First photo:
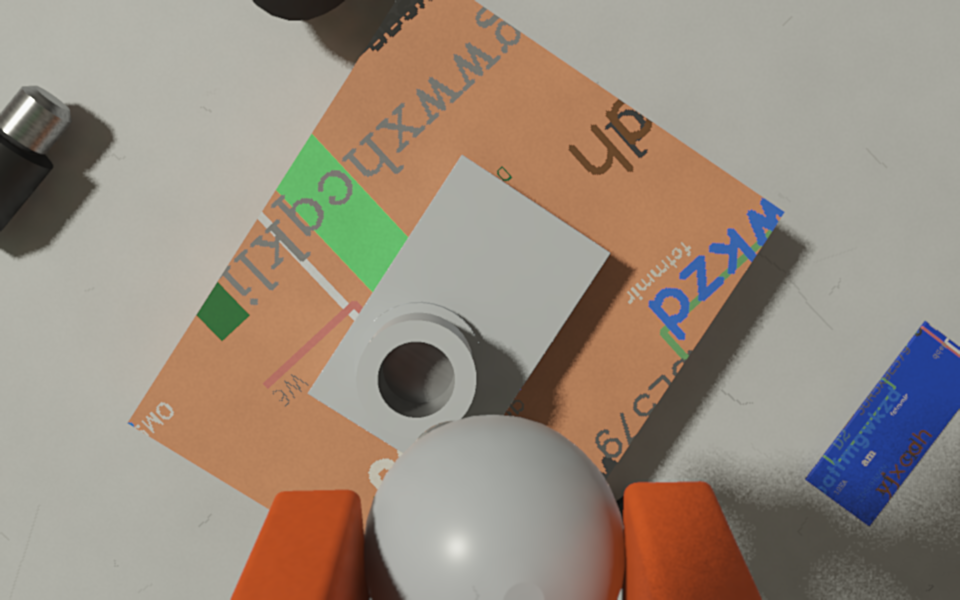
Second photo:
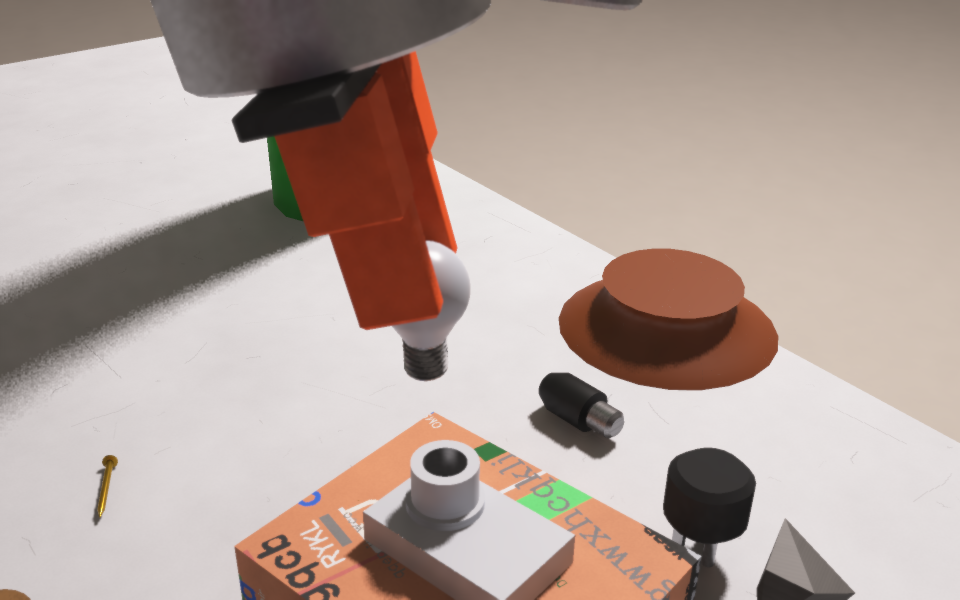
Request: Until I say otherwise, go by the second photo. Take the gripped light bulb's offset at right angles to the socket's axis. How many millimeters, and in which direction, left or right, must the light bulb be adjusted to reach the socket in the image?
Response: 5.7 mm, right
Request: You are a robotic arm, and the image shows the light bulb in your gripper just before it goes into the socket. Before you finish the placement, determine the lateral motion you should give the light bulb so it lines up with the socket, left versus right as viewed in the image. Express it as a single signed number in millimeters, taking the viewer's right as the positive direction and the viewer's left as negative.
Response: +5.7 mm
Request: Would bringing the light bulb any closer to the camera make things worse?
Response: Yes
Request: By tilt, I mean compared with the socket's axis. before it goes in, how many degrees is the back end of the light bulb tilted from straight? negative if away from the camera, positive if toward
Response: +8°
